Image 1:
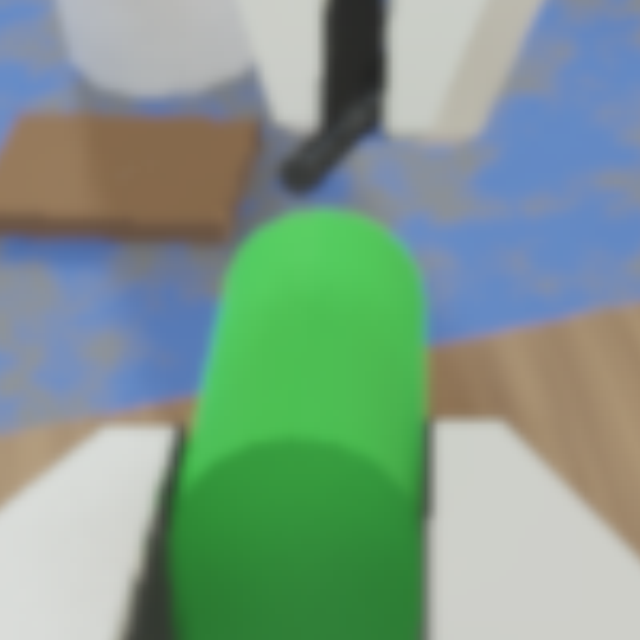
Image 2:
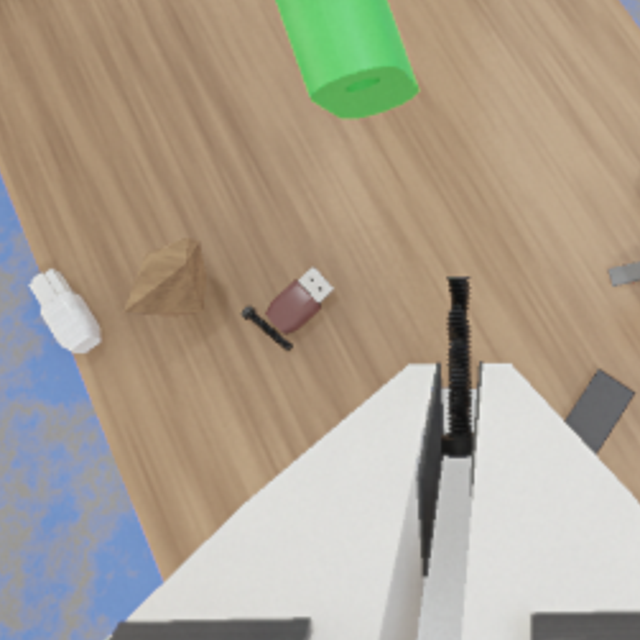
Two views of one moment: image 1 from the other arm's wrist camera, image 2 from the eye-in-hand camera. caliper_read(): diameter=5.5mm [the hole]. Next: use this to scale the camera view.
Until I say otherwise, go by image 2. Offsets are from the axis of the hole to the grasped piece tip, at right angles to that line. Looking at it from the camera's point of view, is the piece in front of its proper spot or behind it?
behind

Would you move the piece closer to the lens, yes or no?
Yes

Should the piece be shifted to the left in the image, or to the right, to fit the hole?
It should be shifted to the left.

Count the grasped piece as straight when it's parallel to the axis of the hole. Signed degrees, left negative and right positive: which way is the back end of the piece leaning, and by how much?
-18.9°
